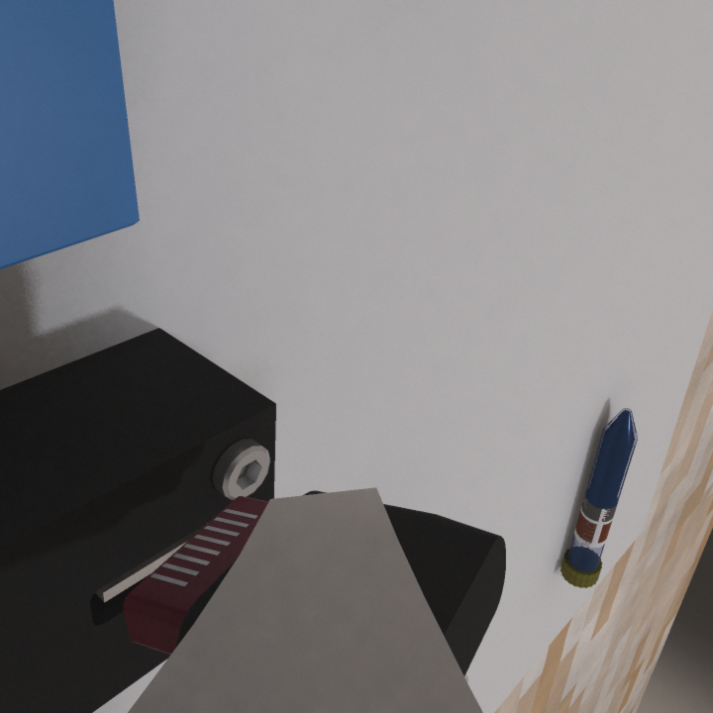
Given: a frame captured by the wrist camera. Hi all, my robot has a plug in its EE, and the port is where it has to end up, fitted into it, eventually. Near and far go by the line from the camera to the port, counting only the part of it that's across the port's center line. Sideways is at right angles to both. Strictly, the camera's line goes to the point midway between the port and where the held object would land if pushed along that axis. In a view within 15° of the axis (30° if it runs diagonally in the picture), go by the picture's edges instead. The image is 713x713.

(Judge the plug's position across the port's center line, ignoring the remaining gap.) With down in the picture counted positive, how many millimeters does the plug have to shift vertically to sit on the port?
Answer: 1.8 mm
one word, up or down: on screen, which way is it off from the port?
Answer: up
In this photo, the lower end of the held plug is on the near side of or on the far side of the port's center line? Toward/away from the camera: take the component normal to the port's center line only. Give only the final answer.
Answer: Near side
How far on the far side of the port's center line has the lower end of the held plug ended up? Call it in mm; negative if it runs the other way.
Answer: -10.9
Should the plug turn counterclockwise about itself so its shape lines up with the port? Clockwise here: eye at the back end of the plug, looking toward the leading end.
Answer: Yes
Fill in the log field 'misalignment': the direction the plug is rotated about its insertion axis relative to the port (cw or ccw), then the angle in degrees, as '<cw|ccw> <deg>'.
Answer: cw 4
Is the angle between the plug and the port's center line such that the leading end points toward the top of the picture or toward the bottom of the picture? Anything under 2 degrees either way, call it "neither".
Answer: Down
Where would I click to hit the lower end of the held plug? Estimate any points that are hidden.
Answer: (190, 562)
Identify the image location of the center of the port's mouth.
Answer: (165, 566)
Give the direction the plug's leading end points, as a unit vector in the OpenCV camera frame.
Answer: [-0.89, -0.10, 0.45]
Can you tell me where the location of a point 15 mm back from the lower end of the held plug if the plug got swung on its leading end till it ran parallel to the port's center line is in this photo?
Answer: (310, 669)
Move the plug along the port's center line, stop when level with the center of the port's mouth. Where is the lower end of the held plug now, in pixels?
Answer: (128, 507)
